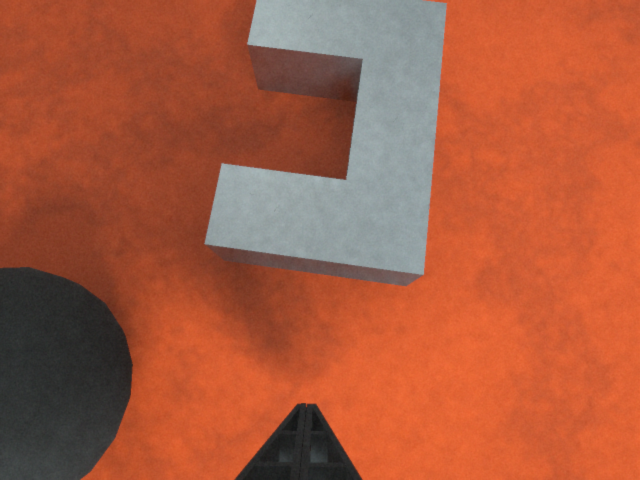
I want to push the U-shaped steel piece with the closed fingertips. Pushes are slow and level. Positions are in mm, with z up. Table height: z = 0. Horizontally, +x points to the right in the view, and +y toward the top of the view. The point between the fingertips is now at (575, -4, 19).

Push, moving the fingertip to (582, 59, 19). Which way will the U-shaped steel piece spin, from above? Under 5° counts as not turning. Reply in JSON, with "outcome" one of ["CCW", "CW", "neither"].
{"outcome": "neither"}

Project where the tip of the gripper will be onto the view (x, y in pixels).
(325, 231)
